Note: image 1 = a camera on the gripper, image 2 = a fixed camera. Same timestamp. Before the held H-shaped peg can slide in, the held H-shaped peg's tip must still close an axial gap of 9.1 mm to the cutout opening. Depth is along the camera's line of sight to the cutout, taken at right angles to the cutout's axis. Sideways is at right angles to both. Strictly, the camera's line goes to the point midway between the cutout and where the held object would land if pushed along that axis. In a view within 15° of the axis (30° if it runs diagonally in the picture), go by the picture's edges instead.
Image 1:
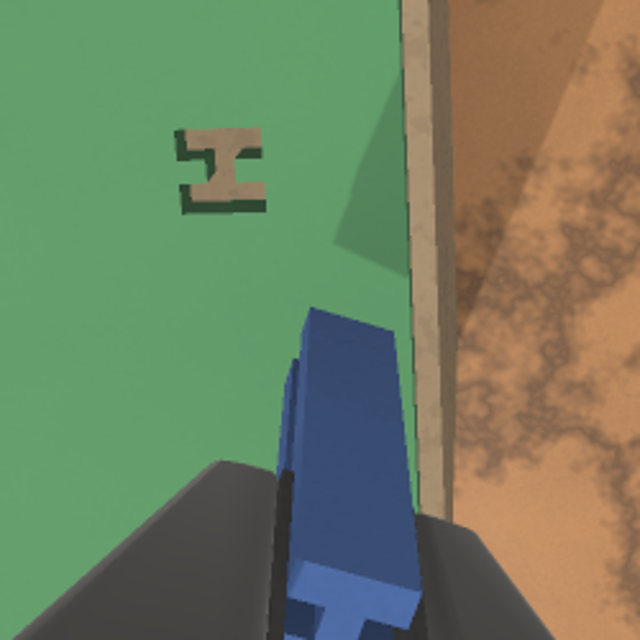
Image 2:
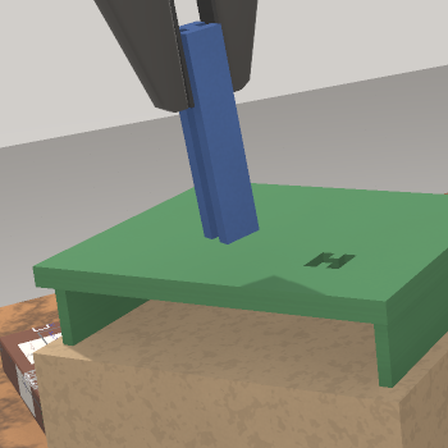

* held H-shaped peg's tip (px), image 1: x=339, y=357
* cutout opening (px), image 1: x=220, y=171
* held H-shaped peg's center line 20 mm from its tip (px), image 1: x=339, y=452
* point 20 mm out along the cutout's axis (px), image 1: x=178, y=228
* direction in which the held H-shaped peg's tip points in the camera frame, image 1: [0.00, -0.34, 0.94]
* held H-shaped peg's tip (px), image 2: x=232, y=233
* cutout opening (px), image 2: x=330, y=260
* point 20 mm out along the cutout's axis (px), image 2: x=321, y=171
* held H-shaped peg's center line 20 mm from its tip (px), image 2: x=214, y=144
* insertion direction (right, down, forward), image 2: [0.07, 0.97, 0.23]
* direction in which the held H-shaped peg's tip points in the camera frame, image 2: [0.12, 0.95, 0.30]
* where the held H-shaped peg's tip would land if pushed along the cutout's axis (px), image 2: x=236, y=273
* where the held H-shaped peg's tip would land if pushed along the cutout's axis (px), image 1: x=347, y=324
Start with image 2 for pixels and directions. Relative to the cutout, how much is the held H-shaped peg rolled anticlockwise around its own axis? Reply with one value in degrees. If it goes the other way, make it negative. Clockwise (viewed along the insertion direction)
-21
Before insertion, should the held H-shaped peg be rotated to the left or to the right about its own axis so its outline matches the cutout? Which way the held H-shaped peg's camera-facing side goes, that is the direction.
right
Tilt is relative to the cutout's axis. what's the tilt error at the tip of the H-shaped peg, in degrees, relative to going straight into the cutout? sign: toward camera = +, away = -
-4°
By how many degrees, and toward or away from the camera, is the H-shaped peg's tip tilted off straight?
4 degrees, away from the camera.
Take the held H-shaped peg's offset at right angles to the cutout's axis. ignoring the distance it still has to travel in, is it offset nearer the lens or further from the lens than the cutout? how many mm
nearer the lens, 1 mm
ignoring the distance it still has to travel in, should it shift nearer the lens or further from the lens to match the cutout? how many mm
further from the lens, 1 mm
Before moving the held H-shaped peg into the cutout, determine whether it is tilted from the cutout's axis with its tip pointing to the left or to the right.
right
